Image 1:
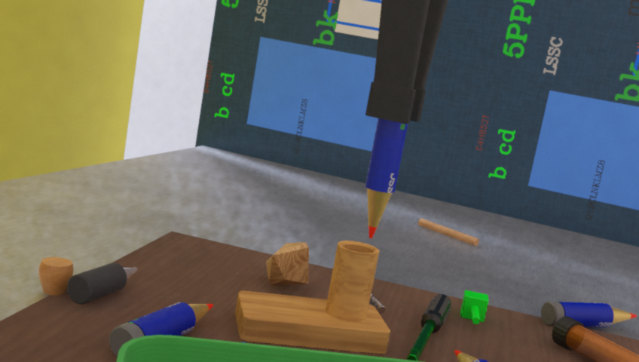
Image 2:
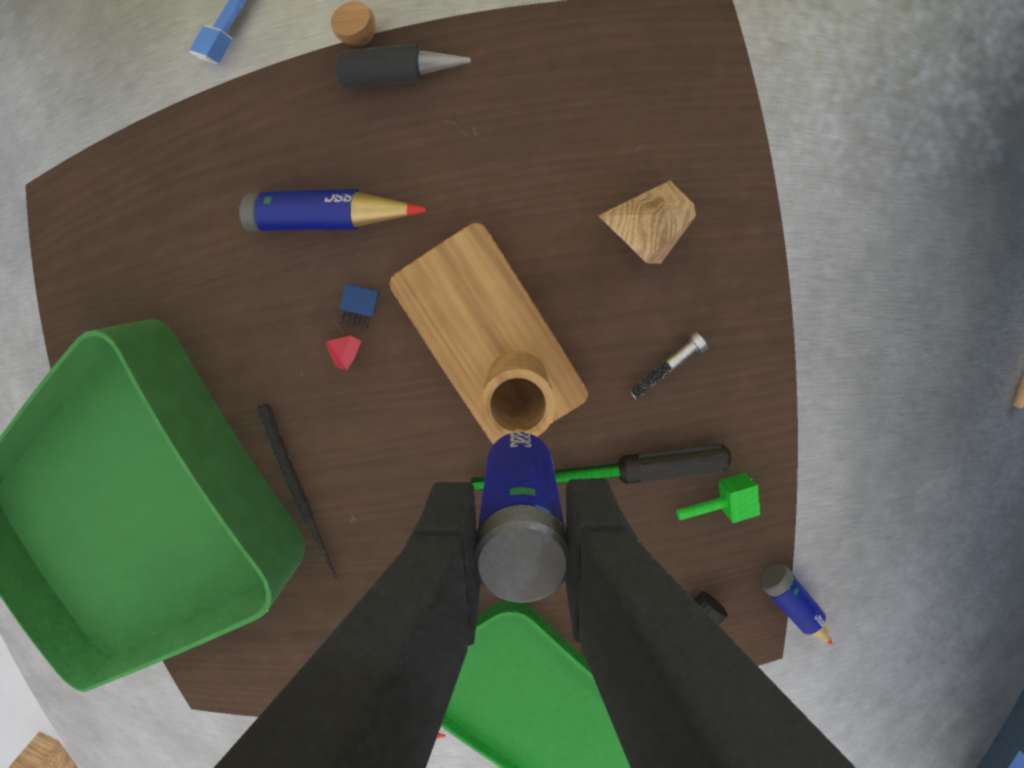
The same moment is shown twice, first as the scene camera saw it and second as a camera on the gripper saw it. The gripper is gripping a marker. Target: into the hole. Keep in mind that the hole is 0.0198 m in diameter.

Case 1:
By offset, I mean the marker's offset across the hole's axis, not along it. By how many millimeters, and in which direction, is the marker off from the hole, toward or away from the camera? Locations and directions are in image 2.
6.5 mm away from the camera
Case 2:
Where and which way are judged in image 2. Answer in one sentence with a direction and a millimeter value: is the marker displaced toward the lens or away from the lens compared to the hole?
It is displaced 6.5 mm away from the lens.
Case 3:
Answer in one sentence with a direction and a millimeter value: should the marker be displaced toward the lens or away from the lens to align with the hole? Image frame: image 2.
It should be displaced 6.5 mm toward the lens.
